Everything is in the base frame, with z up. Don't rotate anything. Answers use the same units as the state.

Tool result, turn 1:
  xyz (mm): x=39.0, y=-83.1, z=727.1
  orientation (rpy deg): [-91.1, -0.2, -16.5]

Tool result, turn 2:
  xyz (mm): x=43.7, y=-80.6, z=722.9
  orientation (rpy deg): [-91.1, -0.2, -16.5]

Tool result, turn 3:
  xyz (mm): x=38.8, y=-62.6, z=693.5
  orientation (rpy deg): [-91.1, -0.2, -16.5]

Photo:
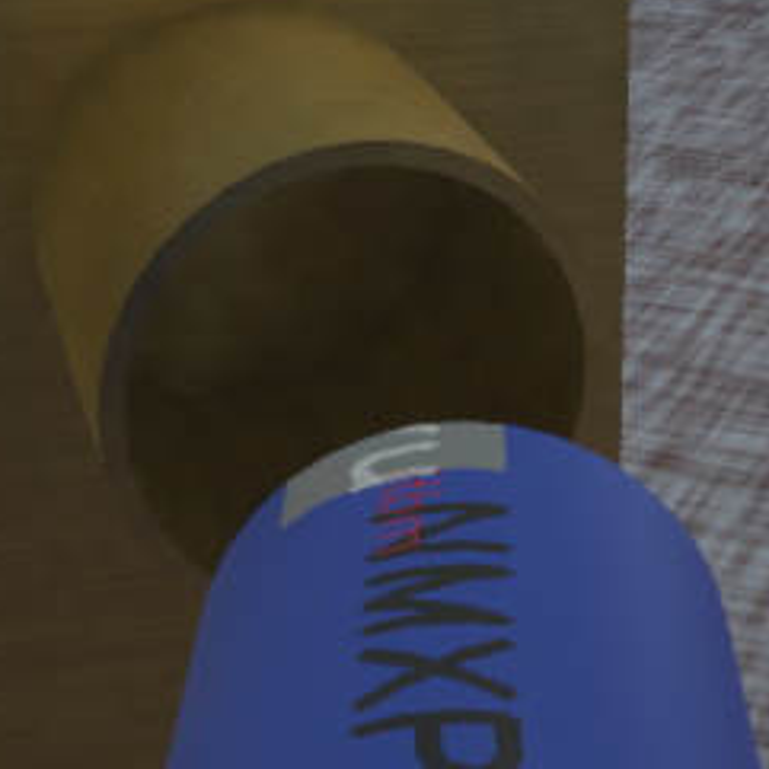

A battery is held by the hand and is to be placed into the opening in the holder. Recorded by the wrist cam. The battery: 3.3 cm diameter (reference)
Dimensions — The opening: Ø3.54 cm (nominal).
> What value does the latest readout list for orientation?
[-91.1, -0.2, -16.5]
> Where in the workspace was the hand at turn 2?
x=43.7, y=-80.6, z=722.9
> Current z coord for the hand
693.5 mm
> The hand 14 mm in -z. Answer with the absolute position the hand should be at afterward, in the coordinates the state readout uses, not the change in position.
x=38.8, y=-62.6, z=679.5
